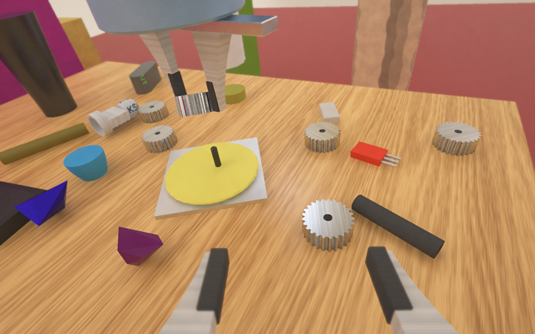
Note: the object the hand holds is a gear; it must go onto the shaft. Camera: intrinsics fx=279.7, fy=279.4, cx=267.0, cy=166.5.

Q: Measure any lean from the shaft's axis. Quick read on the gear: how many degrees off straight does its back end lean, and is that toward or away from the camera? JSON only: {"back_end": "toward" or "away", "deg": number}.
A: {"back_end": "away", "deg": 21.2}

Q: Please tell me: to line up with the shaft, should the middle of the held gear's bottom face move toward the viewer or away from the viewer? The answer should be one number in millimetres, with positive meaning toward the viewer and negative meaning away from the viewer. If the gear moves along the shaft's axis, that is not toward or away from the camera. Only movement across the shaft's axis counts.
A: -2.4

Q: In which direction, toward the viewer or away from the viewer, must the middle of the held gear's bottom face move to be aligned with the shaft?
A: Away
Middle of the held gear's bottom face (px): [201, 112]
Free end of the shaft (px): [213, 147]
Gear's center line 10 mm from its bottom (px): [198, 97]
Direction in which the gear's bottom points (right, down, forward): [0.15, 0.94, 0.30]
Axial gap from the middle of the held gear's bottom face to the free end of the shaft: 32.1 mm
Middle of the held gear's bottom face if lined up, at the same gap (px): [203, 110]
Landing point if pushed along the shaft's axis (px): [212, 149]
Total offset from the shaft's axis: 2.8 mm
